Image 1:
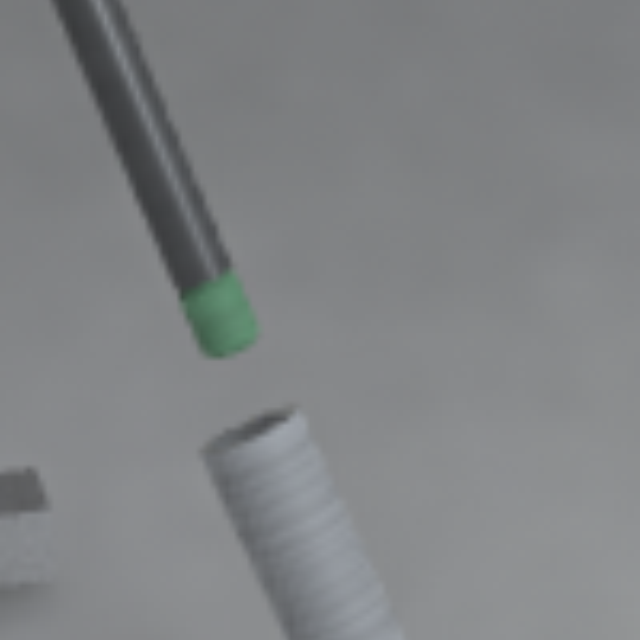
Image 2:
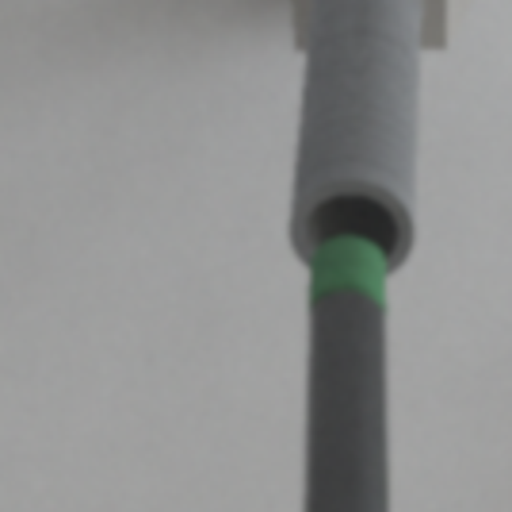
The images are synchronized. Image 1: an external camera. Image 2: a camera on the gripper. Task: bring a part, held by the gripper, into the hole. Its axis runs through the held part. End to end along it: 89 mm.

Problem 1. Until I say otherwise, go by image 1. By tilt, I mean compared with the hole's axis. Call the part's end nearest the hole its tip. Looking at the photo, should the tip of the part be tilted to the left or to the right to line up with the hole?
To the right.
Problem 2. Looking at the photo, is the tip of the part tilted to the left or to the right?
To the left.
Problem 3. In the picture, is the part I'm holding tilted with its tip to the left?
Yes
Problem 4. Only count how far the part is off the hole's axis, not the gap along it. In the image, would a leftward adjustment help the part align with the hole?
Yes
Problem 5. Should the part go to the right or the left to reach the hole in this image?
The left
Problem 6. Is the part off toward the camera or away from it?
away
